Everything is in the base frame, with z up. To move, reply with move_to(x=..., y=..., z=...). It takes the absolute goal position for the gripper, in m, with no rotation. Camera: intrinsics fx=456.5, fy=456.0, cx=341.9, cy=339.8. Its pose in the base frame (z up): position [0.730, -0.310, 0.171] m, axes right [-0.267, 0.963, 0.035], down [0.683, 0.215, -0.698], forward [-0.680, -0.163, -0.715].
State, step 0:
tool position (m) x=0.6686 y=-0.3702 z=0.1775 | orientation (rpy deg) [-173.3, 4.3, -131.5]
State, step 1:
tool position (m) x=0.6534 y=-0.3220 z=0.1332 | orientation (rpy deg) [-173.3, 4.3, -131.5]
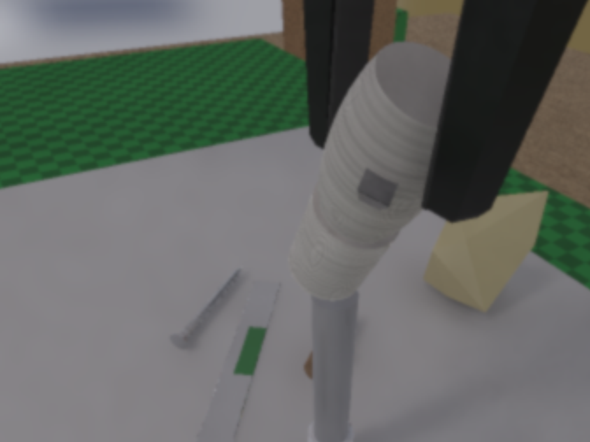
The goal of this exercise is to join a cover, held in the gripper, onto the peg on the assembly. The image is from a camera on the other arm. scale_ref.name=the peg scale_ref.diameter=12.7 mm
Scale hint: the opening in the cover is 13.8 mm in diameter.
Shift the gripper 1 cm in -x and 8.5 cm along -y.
move_to(x=0.6434, y=-0.4070, z=0.1332)

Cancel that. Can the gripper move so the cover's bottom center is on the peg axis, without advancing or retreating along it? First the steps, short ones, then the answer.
Now at x=0.6534 y=-0.3220 z=0.1332
Move by x=-0.0018 y=0.0019 z=0.0000
x: 0.6534 - 0.0018 = 0.6516
y: -0.3220 + 0.0019 = -0.3201
z: 0.1332 + 0.0000 = 0.1332
Answer: move_to(x=0.6516, y=-0.3201, z=0.1332)
